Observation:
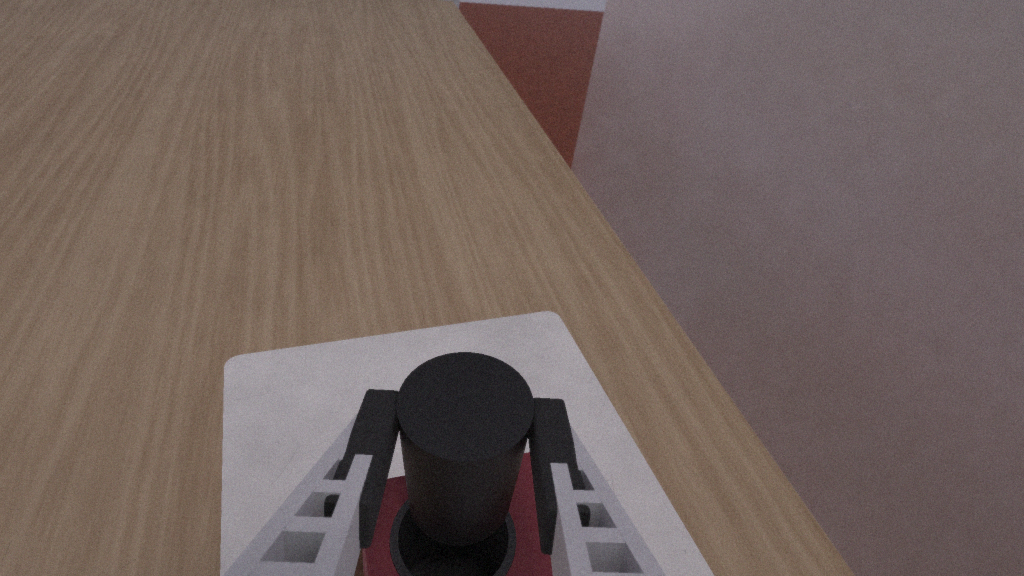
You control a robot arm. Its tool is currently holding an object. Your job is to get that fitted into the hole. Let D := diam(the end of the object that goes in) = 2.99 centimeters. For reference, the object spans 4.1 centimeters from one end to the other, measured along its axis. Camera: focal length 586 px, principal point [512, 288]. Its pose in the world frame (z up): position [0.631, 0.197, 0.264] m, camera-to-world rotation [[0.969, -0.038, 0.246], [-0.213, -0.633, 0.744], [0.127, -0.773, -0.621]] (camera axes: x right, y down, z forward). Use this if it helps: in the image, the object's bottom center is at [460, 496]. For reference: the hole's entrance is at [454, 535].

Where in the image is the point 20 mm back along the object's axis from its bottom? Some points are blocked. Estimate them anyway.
[462, 453]
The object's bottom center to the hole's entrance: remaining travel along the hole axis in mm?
8.2 mm
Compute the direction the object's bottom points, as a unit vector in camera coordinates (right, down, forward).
[-0.09, 0.76, 0.64]
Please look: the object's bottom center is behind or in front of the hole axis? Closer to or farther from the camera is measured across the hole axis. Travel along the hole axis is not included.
Behind
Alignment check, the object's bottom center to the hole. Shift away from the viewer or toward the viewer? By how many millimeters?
6.9 mm toward
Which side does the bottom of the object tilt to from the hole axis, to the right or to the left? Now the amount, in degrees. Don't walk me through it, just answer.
2 degrees right
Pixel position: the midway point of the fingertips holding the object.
[465, 412]
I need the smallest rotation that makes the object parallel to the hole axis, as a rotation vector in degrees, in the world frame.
[-1, 2, 0]
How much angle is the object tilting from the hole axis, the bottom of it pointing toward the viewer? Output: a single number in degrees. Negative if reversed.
-1
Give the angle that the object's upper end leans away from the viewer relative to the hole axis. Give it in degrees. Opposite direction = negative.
-1
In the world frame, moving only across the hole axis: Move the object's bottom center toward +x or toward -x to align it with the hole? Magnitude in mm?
2.0 mm -x
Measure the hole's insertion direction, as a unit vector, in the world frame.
[0.00, 0.00, -1.00]
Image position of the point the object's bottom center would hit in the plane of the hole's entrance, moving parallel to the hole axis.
[458, 512]
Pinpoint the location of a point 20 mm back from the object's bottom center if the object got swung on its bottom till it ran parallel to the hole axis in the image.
[465, 452]
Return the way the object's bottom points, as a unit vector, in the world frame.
[0.04, 0.01, -1.00]
